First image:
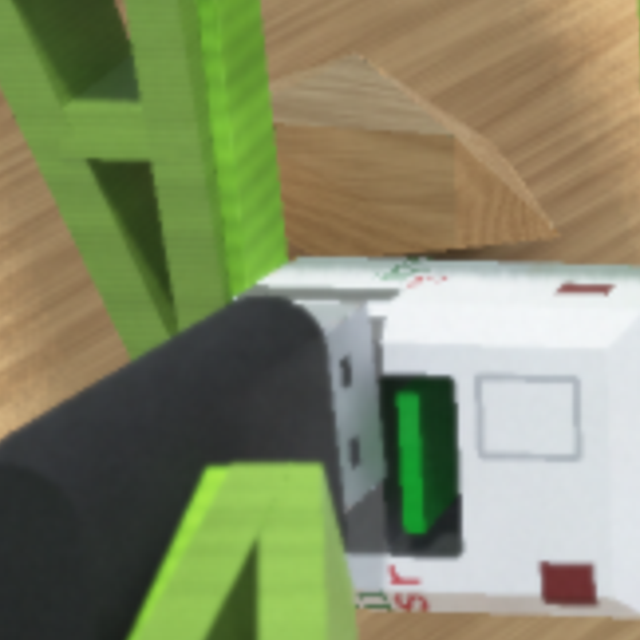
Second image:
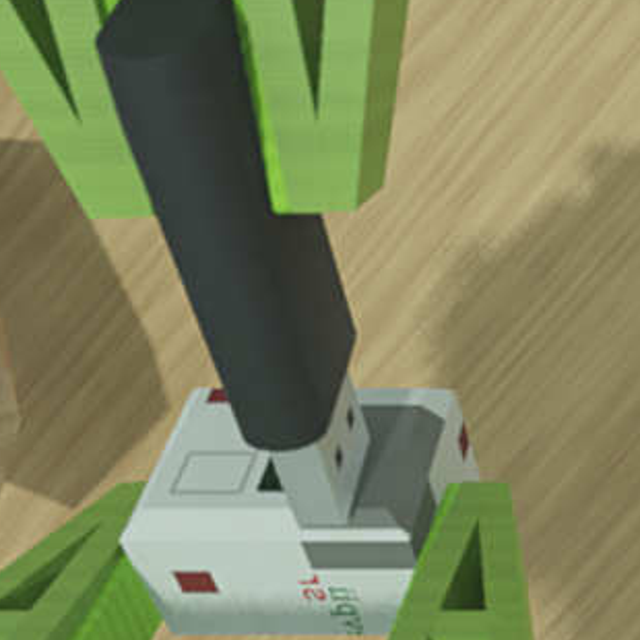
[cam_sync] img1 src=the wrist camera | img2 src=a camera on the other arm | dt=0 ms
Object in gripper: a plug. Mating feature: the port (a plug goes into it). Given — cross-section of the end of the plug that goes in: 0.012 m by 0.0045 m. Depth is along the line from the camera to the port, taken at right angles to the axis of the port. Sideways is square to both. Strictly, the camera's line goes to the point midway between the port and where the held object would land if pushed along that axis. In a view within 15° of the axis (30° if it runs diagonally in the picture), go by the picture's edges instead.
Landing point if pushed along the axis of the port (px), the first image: (345, 389)
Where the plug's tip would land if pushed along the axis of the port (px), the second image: (335, 483)
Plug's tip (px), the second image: (334, 481)
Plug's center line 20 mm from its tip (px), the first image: (234, 473)
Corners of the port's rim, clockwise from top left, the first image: (377, 372), (456, 375), (464, 559), (387, 557)

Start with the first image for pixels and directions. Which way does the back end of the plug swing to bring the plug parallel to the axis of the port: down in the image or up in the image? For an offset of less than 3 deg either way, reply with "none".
none
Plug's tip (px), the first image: (344, 390)
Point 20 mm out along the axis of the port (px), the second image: (234, 280)
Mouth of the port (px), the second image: (300, 446)

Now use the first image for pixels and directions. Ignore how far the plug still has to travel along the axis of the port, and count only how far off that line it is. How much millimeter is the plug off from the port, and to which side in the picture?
4.6 mm to the left
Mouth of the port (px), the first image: (421, 467)
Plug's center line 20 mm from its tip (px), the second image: (278, 315)
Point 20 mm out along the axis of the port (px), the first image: (331, 558)

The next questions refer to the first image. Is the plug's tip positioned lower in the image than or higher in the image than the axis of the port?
Higher

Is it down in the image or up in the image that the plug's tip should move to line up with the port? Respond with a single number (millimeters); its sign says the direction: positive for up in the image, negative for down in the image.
-5.2

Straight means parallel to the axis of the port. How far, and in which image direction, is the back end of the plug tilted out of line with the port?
2° to the left

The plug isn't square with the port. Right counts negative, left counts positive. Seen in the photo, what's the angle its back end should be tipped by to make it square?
-2°

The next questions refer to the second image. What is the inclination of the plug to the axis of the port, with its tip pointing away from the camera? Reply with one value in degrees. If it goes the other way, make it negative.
1
